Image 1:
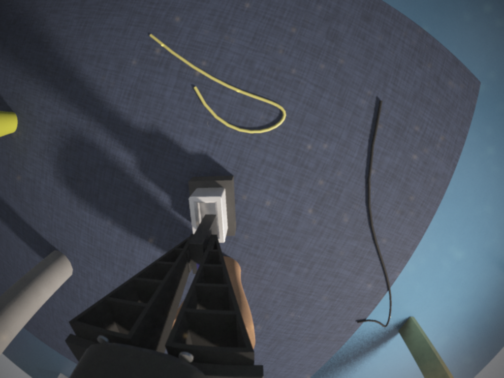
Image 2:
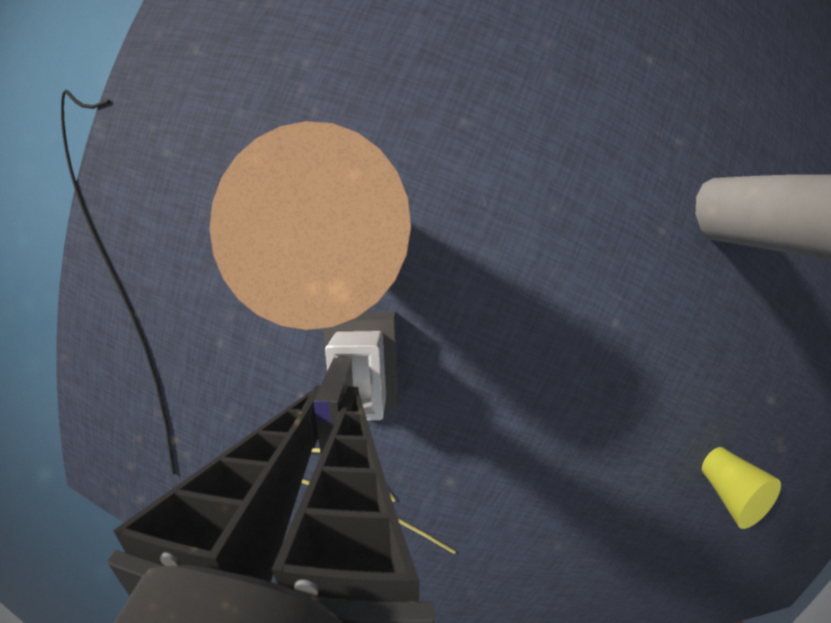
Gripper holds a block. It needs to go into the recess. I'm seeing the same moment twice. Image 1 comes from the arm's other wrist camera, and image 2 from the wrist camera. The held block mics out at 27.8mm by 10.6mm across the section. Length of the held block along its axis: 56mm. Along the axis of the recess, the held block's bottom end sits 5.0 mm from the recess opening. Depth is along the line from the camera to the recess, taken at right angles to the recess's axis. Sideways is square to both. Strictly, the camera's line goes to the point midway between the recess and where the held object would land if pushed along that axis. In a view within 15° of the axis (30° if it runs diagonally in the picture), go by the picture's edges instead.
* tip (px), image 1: (211, 227)
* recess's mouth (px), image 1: (206, 220)
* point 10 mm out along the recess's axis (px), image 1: (204, 225)
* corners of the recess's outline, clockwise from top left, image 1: (195, 203), (214, 203), (217, 237), (199, 236)
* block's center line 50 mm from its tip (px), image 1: (199, 255)
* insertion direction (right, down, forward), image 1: [0.01, -0.28, 0.96]
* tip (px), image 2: (343, 380)
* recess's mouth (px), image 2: (354, 384)
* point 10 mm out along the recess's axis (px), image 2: (352, 391)
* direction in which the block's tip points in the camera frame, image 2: [-0.04, -0.23, 0.97]
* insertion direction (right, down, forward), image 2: [-0.01, -0.23, 0.97]
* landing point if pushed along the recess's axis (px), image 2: (345, 376)
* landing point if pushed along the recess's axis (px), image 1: (212, 225)
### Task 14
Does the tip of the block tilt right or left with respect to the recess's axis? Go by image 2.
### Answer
left
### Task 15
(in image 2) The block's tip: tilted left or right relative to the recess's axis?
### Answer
left
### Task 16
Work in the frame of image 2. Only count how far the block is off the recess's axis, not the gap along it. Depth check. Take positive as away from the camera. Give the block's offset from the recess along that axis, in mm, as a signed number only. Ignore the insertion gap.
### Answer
-2.7
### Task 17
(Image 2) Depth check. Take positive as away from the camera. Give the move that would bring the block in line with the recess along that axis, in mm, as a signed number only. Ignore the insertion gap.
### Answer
+2.7
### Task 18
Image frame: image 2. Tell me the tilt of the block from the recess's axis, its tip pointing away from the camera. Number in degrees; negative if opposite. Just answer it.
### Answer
1
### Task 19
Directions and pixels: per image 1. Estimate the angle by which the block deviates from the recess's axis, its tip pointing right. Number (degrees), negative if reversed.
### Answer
2
